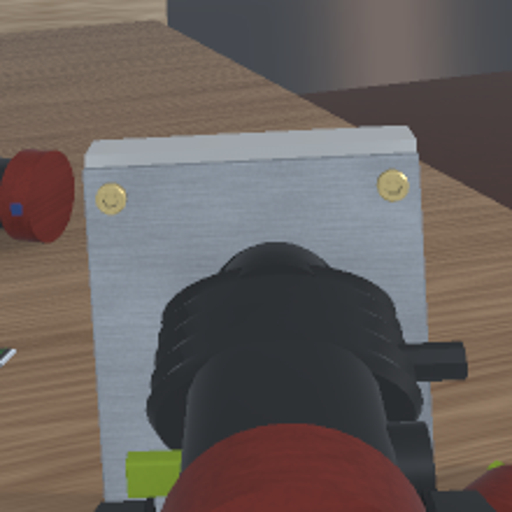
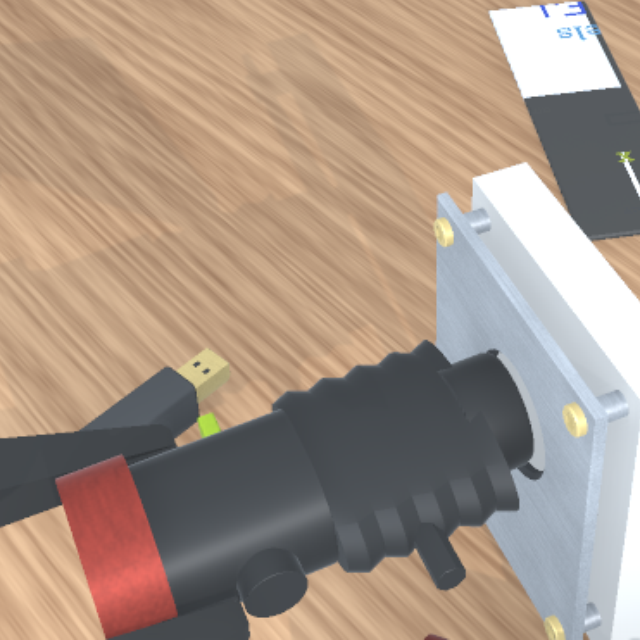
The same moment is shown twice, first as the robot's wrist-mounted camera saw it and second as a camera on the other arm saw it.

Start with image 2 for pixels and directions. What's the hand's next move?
Tilt the gripped fitting's tail end 2° to the near side, pivoting on its tip. Move the gripped fitting 1.8 mm toward the bottom of the picture and 2.6 mm to the far side. Then guide it straight in.
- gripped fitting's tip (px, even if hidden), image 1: (276, 297)
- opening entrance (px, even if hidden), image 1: (276, 310)
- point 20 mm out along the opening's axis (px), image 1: (279, 356)
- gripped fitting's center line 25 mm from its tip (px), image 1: (280, 361)
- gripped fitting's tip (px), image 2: (507, 406)
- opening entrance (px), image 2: (512, 414)
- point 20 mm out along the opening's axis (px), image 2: (422, 446)
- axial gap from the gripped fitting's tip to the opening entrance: 1.3 mm
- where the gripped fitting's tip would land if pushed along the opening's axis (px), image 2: (513, 404)
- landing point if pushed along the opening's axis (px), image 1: (276, 294)
